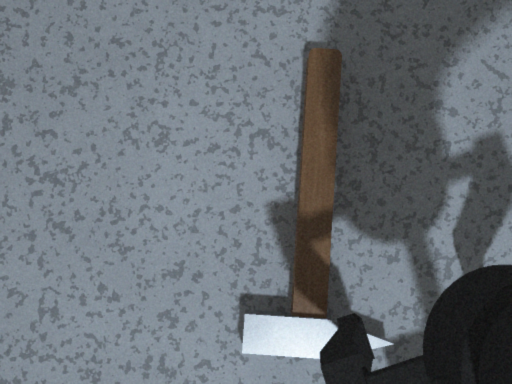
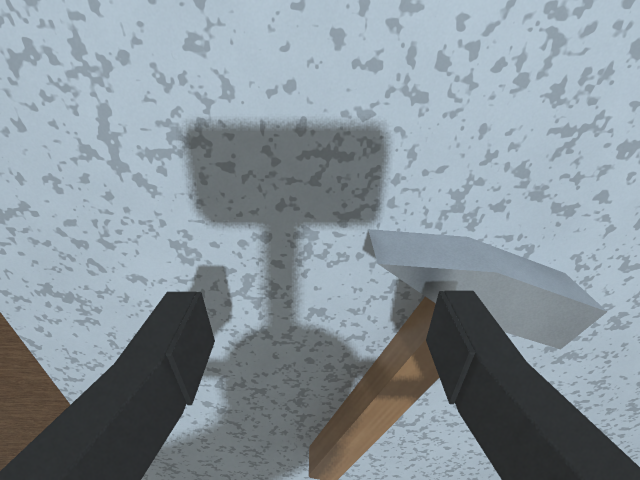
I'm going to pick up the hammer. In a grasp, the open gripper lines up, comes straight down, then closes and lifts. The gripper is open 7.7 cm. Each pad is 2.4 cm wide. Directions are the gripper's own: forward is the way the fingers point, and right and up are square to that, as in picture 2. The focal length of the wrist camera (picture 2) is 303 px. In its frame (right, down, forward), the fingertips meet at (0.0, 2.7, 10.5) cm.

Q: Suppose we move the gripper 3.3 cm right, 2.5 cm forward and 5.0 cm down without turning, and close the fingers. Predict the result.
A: It's held firmly, and lifts cleanly.

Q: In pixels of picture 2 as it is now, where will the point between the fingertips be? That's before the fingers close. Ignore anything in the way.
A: (385, 349)

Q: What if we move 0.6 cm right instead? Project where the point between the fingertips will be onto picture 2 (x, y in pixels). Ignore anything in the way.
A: (337, 316)

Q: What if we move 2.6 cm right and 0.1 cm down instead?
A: (393, 318)

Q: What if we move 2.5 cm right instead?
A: (393, 316)

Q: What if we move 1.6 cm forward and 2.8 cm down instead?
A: (320, 336)

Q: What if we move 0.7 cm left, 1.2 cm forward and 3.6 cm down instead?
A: (304, 353)

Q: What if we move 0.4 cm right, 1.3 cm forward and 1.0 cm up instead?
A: (332, 270)
